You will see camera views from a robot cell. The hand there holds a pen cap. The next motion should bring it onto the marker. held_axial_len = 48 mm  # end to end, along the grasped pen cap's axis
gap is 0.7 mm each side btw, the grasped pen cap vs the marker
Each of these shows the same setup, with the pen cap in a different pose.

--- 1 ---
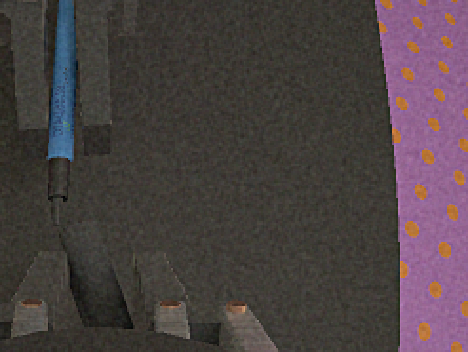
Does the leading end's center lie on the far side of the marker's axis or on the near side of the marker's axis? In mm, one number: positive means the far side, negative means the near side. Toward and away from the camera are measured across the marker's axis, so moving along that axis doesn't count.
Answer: -4.8
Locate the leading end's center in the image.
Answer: (77, 228)

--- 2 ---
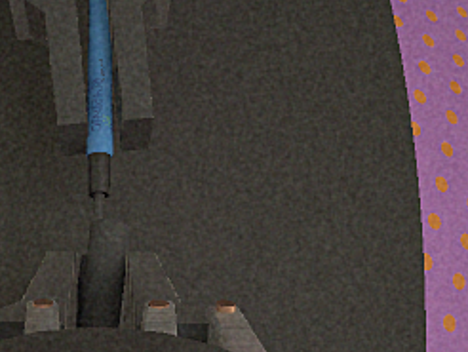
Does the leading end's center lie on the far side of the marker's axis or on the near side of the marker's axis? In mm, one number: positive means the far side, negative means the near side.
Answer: 1.0
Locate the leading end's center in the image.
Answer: (110, 225)

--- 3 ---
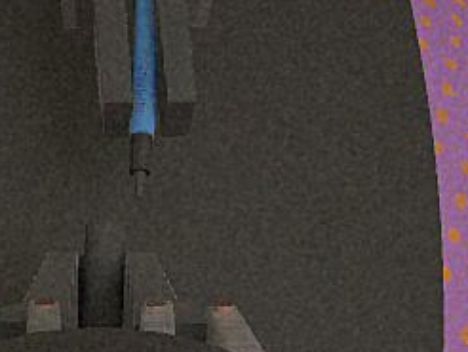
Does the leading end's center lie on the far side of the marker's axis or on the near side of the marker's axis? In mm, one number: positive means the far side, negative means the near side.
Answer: -0.5
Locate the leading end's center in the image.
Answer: (106, 225)

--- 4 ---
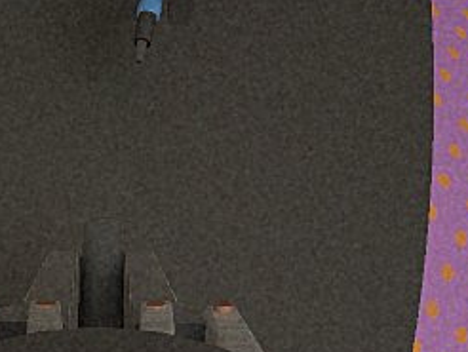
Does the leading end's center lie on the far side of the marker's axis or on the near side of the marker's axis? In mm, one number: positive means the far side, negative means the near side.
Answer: -3.4
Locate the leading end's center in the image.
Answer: (103, 225)

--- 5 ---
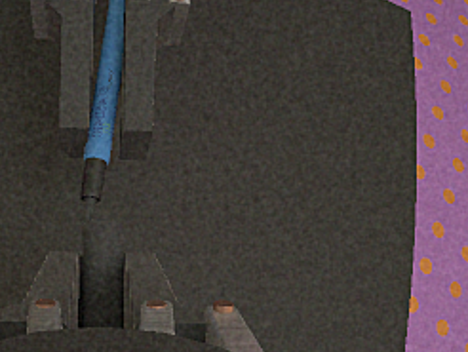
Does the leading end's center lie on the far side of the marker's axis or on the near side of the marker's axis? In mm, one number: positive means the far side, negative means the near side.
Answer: -5.6
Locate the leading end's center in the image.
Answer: (103, 225)

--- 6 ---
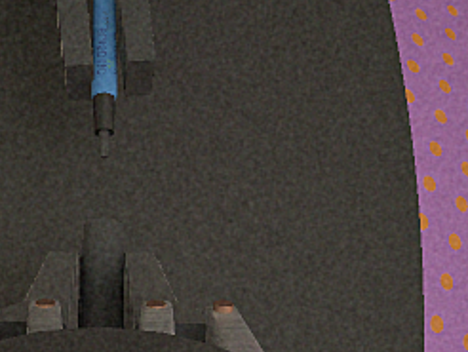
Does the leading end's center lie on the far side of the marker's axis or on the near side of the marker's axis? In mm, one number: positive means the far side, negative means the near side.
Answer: 0.0
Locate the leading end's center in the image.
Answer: (103, 225)

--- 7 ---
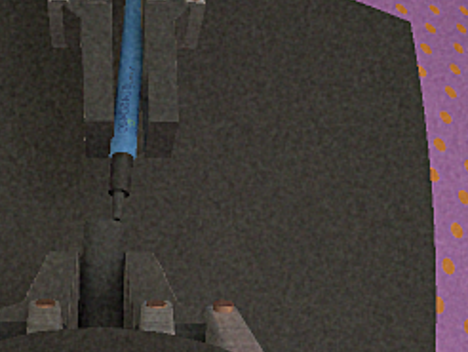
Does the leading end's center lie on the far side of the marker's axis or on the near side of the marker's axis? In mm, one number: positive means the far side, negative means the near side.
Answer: 0.2
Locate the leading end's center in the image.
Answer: (103, 225)

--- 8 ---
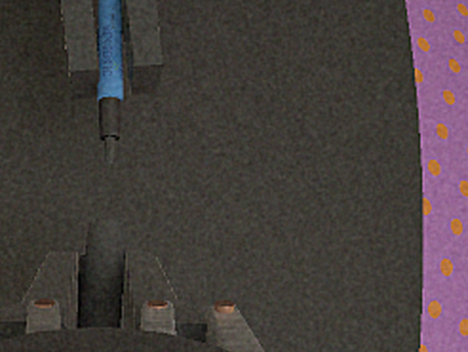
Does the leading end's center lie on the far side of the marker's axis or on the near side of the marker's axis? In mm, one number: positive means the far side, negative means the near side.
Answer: -1.3
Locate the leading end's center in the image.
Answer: (108, 225)
